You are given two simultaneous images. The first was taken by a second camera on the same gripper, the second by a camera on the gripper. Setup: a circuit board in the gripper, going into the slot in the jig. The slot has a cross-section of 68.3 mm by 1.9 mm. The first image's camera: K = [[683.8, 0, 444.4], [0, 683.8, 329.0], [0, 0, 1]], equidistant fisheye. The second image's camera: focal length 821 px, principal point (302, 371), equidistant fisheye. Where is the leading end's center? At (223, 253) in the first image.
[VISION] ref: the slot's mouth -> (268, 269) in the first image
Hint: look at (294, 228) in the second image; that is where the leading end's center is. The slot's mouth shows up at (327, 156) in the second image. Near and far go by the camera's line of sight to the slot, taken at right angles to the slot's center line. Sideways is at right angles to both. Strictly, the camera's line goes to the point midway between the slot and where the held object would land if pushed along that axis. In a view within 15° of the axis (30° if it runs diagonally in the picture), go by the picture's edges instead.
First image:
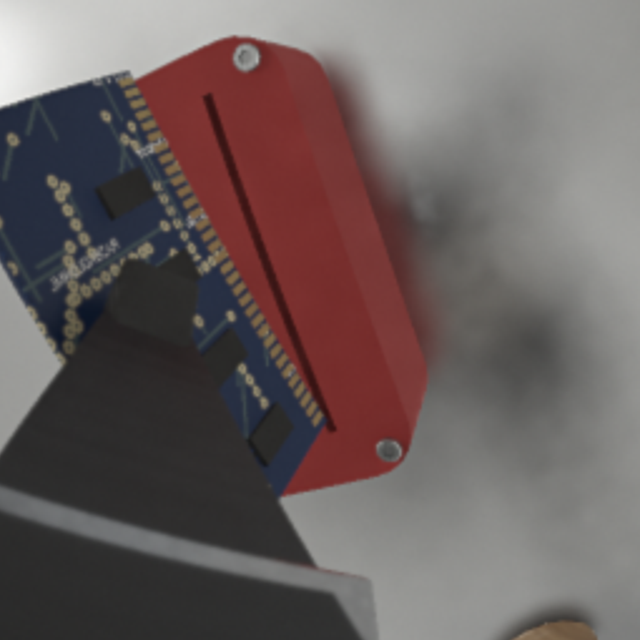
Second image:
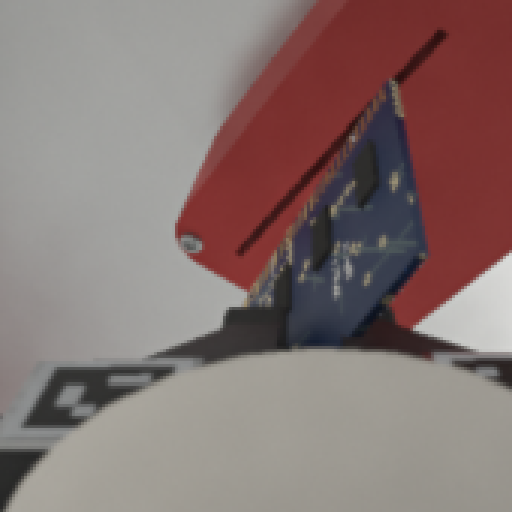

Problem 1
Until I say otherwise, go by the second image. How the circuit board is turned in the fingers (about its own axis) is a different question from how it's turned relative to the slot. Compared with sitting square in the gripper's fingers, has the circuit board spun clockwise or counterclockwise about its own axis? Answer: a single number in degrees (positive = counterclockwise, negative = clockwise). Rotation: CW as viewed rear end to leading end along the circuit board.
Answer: -27
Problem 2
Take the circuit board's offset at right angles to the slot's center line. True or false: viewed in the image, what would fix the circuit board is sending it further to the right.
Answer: True
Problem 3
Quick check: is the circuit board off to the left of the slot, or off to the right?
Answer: It's off to the left.
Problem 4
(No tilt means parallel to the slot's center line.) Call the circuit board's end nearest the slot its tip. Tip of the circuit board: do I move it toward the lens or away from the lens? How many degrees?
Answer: Toward the lens, 3°
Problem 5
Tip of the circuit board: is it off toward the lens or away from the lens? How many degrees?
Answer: Away from the lens, 3°
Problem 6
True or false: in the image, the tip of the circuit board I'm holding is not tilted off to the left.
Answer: False
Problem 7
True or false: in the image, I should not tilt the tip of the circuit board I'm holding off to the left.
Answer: True
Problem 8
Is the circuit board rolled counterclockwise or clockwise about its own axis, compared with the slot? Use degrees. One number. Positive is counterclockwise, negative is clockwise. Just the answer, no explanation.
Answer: 7
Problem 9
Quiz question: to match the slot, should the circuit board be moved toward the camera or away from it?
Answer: Toward it
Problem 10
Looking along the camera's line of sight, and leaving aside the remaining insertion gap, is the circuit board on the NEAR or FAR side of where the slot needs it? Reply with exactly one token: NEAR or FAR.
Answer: FAR
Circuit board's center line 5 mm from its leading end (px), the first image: (208, 265)
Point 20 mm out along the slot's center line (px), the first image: (226, 299)
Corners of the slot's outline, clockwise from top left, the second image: (436, 32), (445, 38), (243, 255), (236, 250)
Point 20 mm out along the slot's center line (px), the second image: (307, 227)
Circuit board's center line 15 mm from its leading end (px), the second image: (295, 288)
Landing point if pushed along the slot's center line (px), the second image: (309, 178)
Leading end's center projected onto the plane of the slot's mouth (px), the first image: (254, 236)
